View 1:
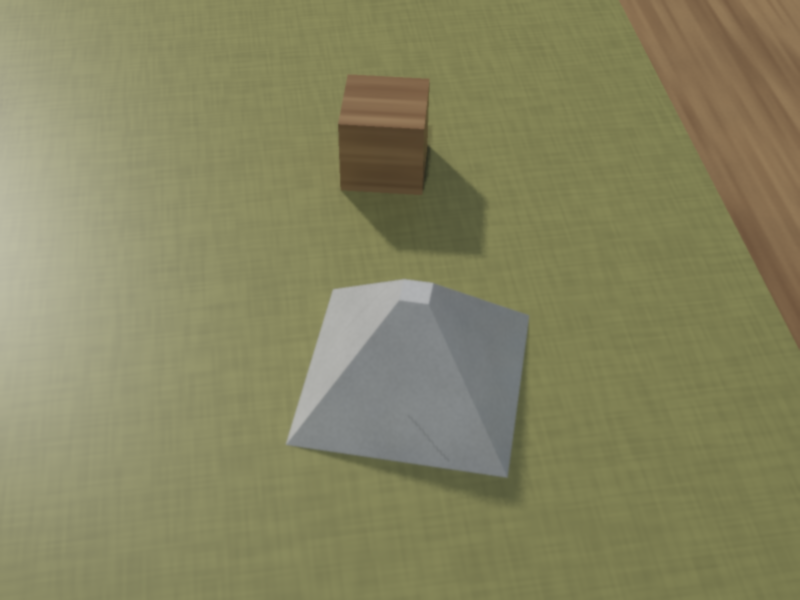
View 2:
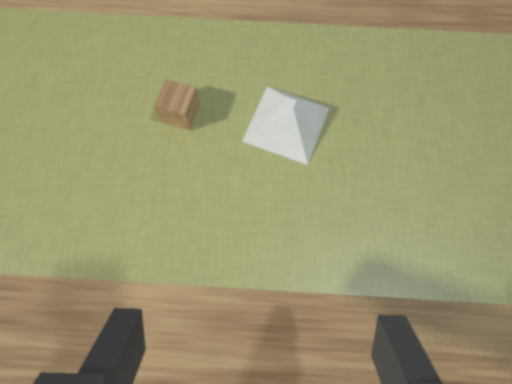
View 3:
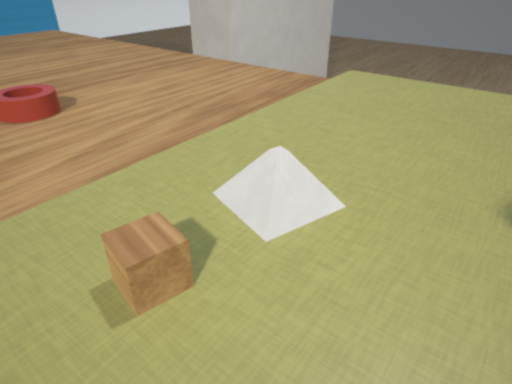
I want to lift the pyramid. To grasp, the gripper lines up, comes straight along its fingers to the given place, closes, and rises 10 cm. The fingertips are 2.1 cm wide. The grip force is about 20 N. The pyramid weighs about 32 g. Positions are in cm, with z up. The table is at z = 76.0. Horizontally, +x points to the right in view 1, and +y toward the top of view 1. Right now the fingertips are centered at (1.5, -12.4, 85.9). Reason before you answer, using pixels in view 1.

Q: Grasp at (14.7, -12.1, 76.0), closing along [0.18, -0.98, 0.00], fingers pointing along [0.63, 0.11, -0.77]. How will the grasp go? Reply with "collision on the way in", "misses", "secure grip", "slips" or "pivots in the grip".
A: Open fingertips: (297, 261) and (346, 550)
Their height above the table: 0.0 cm
Way in: a finger hits the table at (295, 563).
Answer: collision on the way in
